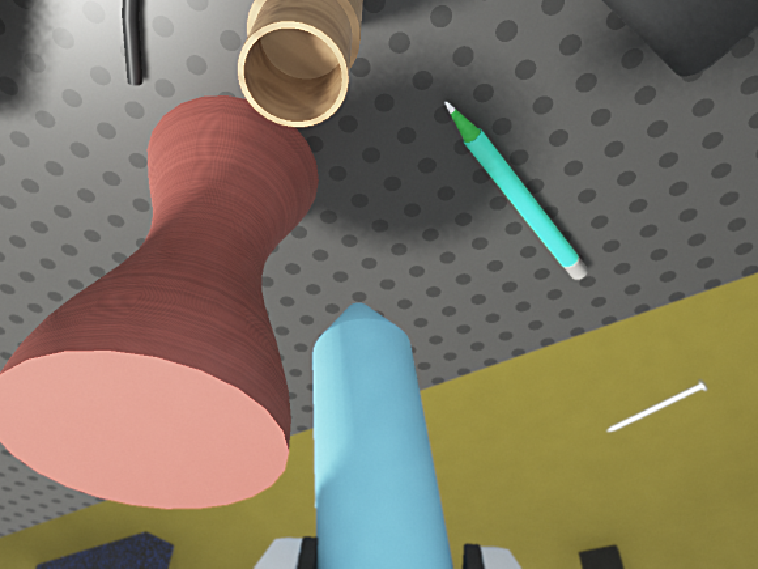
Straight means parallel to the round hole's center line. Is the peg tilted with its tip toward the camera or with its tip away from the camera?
It's tilted 3° with its tip away from the camera.
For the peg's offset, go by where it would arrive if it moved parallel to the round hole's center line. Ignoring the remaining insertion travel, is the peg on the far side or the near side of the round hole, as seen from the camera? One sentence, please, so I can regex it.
It is on the far side.
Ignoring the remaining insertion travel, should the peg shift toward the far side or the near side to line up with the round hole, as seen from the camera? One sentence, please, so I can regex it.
It should shift toward the near side.
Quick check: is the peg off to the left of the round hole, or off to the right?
It's off to the right.
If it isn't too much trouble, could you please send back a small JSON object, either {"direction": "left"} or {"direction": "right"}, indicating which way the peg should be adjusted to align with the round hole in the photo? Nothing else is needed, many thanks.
{"direction": "left"}
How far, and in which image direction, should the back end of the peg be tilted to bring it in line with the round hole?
6° to the left
